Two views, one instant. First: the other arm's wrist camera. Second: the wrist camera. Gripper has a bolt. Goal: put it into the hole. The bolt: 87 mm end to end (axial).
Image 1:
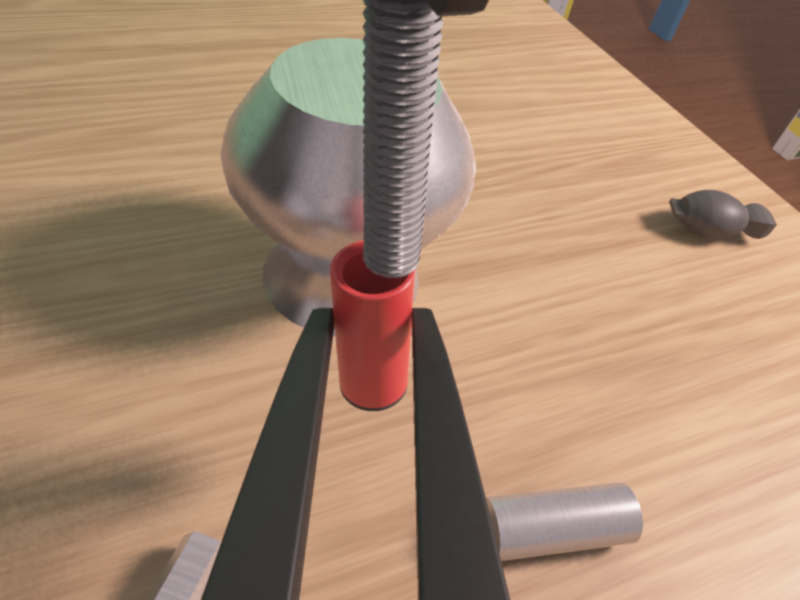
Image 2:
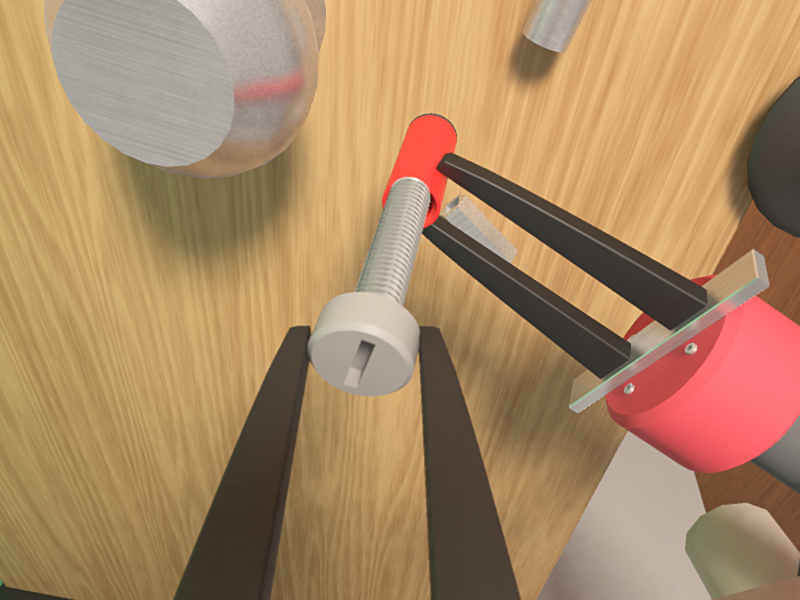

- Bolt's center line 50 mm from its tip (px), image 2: (385, 278)
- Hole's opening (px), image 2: (410, 205)
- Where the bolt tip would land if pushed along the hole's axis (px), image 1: (391, 260)
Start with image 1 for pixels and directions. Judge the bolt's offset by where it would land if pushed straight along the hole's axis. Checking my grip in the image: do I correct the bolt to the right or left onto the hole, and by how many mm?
Left, 5 mm
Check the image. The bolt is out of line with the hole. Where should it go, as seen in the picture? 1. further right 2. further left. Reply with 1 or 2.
2
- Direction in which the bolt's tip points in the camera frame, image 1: [-0.05, 0.67, 0.74]
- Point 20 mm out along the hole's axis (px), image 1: (371, 209)
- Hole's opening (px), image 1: (372, 267)
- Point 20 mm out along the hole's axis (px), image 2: (401, 236)
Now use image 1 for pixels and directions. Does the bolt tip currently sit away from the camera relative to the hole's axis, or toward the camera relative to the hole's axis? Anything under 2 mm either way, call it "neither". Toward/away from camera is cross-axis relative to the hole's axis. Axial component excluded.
Away
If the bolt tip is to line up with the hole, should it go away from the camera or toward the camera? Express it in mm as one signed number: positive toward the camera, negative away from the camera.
3
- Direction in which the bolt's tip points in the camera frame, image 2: [0.18, -0.67, 0.72]
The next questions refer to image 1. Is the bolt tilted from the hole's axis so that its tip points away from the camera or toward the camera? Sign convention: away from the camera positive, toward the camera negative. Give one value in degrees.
0.2
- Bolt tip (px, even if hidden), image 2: (410, 193)
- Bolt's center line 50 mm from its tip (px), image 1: (399, 88)
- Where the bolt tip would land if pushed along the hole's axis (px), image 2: (410, 192)
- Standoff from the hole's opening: 1 mm
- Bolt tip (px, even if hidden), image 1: (391, 258)
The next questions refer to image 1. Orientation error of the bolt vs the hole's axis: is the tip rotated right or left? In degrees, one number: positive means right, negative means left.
-1.1
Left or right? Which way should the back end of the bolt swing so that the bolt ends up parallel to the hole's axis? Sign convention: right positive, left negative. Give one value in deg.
-1.1
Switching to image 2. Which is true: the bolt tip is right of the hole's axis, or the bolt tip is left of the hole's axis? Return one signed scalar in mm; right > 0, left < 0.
-2
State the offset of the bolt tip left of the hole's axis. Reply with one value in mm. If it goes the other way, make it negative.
2
